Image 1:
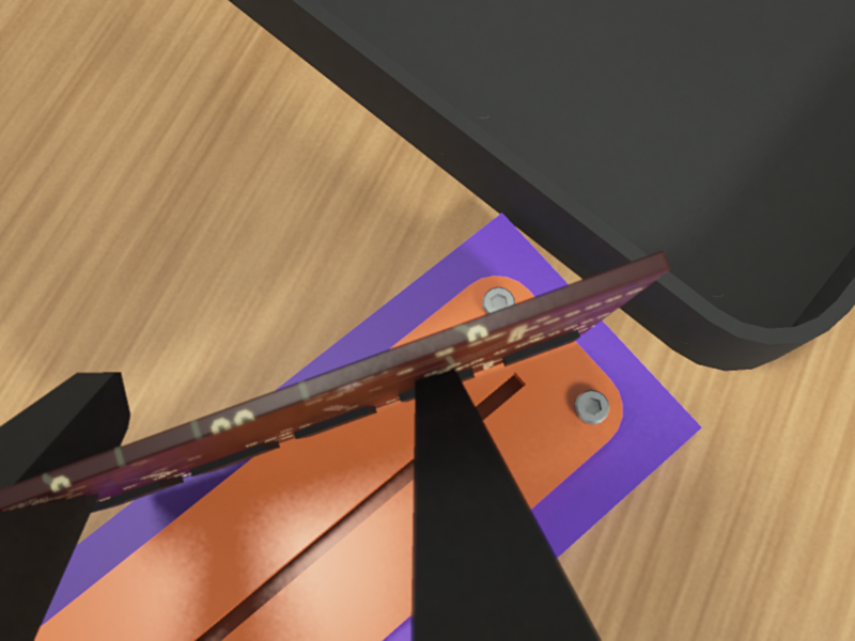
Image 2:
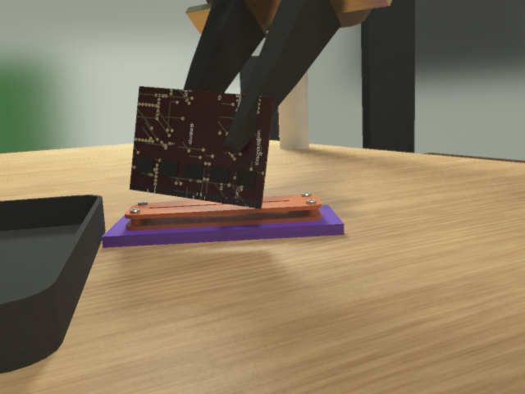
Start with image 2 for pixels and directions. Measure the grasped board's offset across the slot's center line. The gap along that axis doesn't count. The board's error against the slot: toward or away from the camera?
Toward
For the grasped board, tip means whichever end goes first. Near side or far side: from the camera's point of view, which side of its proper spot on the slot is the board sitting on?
Near side
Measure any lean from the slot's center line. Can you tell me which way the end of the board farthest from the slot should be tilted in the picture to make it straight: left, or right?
Left
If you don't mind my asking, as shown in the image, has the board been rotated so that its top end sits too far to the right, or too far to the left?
Its top end sits 10° too far to the right.
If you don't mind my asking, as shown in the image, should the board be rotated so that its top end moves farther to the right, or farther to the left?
Its top end should move 10° farther to the left.
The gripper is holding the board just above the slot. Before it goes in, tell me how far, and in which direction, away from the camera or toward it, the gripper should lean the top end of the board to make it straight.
4 degrees, toward the camera
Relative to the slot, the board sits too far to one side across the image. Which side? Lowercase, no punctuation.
left
